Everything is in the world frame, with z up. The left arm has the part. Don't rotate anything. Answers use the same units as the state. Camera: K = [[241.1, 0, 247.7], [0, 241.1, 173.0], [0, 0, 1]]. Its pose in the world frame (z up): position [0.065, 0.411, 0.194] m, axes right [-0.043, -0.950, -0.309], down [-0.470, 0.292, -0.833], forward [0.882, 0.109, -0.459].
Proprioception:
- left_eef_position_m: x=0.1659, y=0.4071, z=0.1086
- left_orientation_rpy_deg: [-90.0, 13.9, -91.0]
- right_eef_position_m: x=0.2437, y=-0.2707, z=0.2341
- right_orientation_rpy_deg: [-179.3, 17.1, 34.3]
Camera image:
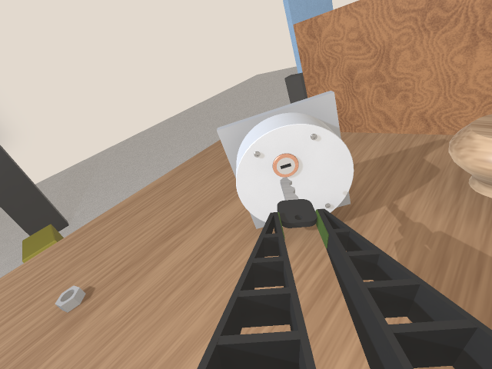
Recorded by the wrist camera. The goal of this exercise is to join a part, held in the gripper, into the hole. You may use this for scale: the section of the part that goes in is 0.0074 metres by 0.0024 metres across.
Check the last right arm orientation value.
[-179.3, 17.1, 34.3]
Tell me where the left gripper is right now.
x=0.1659, y=0.4071, z=0.1086
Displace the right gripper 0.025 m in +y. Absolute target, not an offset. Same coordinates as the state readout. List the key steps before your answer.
Now at x=0.2437, y=-0.2707, z=0.2341
Move by x=0.0000, y=0.0250, z=0.0000
x: 0.2437 + 0.0000 = 0.2437
y: -0.2707 + 0.0250 = -0.2457
z: 0.2341 + 0.0000 = 0.2341
Answer: x=0.2437, y=-0.2457, z=0.2341
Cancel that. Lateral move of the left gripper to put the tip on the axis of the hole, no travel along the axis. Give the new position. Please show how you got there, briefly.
Now at x=0.1659, y=0.4071, z=0.1086
Move by x=-0.0001, y=-0.0033, z=0.0005
x: 0.1659 - 0.0001 = 0.1658
y: 0.4071 - 0.0033 = 0.4038
z: 0.1086 + 0.0005 = 0.1091
Answer: x=0.1658, y=0.4038, z=0.1091
